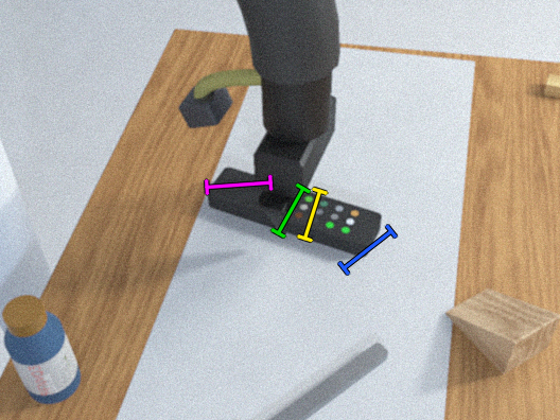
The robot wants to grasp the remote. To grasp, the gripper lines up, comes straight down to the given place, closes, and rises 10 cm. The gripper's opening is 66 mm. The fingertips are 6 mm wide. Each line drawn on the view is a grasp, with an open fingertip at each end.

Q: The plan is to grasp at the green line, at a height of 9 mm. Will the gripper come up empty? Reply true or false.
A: false
